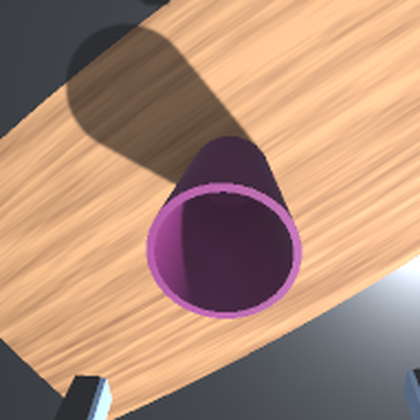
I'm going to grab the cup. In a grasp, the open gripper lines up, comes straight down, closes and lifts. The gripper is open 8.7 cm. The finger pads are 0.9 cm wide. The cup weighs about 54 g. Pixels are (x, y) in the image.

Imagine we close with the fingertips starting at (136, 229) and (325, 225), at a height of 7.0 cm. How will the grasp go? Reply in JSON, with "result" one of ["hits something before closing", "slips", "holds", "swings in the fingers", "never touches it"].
{"result": "holds"}
